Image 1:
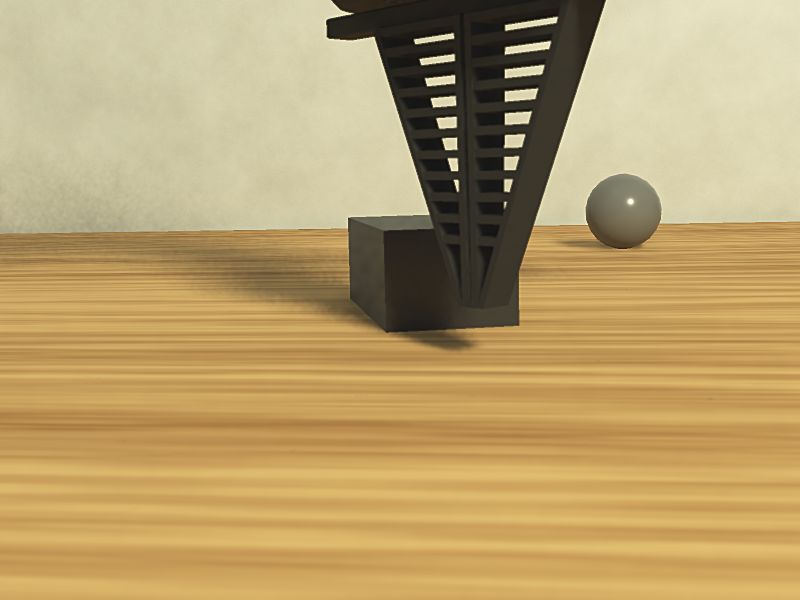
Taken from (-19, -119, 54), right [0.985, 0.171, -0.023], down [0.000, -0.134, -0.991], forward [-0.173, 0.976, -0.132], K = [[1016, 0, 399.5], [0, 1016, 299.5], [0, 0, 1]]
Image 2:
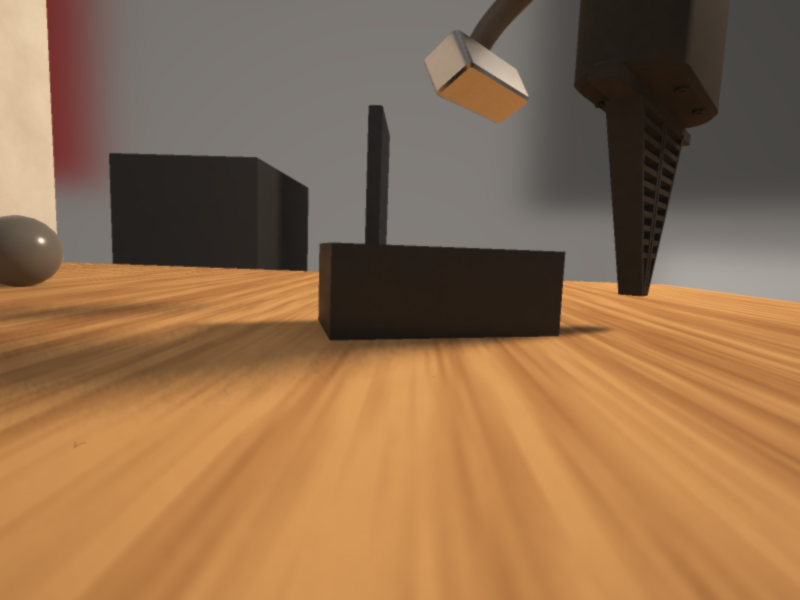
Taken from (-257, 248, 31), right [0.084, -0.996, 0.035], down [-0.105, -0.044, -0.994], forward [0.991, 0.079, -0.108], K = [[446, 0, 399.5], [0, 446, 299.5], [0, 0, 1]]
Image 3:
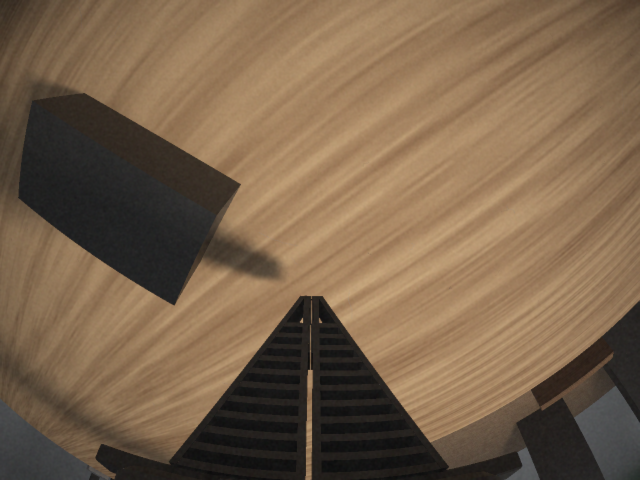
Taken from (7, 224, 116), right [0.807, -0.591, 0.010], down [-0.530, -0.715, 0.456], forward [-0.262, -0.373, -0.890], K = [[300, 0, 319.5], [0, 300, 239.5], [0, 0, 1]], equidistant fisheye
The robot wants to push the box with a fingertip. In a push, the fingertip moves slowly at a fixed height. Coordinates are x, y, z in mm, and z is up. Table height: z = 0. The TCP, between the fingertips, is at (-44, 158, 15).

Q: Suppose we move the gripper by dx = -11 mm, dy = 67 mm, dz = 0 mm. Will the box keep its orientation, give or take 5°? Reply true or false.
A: false

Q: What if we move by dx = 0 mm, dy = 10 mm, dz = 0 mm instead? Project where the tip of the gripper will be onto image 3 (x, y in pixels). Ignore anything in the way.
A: (297, 290)
